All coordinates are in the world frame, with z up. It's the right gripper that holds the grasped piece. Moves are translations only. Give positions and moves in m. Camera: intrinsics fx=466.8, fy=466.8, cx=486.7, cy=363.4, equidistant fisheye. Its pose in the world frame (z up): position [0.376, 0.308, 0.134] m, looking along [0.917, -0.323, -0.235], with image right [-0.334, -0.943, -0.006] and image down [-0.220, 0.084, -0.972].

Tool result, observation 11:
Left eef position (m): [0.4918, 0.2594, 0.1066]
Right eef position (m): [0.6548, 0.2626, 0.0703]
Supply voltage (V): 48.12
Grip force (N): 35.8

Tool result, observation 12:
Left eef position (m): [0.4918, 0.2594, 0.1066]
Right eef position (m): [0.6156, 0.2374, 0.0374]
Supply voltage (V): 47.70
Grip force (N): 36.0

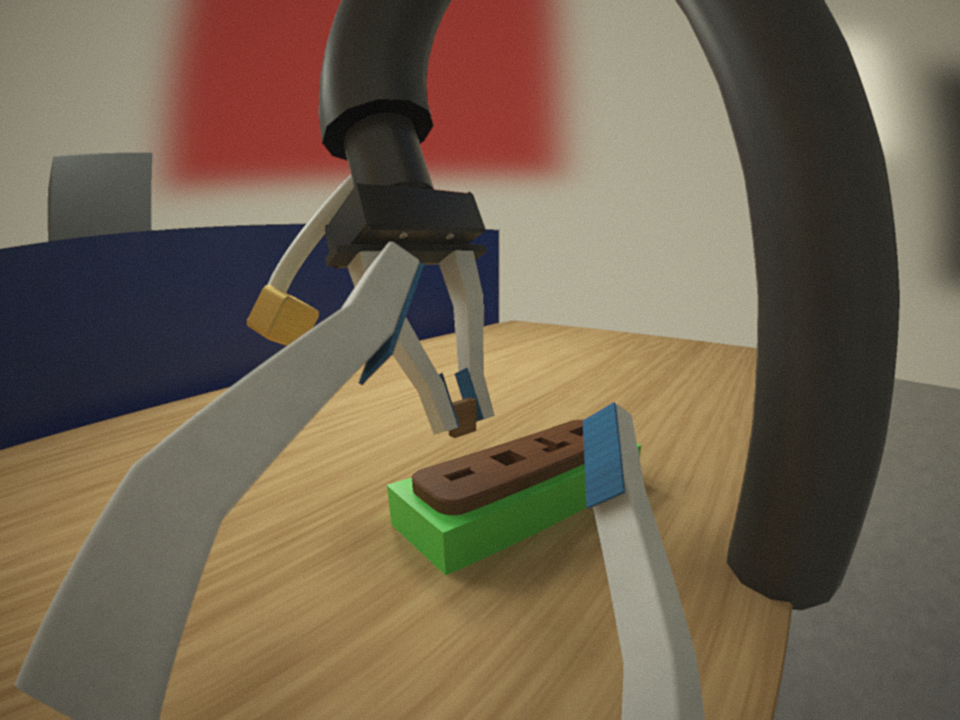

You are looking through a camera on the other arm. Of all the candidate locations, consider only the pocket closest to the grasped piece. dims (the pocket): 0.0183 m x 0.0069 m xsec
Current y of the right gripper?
0.2374
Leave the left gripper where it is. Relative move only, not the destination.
[0.0000, 0.0000, 0.0000]
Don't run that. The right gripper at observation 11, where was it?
[0.6548, 0.2626, 0.0703]
